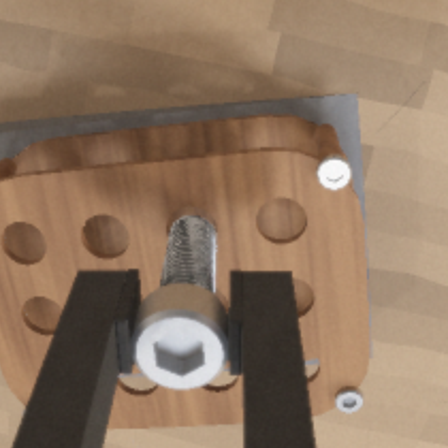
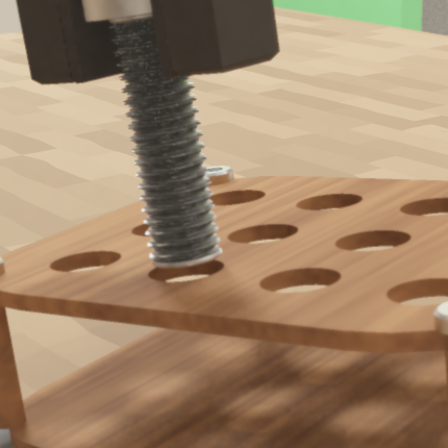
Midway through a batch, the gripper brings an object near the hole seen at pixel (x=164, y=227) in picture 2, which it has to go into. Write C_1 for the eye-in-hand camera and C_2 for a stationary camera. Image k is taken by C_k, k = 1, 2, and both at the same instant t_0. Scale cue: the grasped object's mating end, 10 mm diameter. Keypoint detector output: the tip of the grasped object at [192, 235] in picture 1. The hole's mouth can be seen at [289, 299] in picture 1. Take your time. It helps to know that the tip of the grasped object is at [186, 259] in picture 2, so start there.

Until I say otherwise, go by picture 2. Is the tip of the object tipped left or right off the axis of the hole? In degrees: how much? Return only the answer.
Right, 2°
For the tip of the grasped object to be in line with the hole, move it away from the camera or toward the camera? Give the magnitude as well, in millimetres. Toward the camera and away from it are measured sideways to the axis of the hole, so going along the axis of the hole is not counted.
Away, 25.5 mm
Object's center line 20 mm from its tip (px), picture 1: [187, 283]
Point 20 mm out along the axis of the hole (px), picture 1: [291, 352]
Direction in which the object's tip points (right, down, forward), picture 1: [0.00, -0.36, 0.93]
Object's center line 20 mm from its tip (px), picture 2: [162, 113]
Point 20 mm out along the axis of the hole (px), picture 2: [146, 98]
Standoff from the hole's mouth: 1.2 mm
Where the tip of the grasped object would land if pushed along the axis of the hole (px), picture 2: [187, 268]
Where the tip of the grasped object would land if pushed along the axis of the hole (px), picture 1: [193, 232]
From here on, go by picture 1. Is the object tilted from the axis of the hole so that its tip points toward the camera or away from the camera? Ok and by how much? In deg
0°
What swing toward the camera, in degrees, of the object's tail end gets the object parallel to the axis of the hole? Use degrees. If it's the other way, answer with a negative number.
0
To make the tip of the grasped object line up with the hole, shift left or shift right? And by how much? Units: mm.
Right, 21.4 mm
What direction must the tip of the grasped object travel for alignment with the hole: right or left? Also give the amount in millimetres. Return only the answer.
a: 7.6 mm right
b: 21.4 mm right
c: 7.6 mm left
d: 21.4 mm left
b
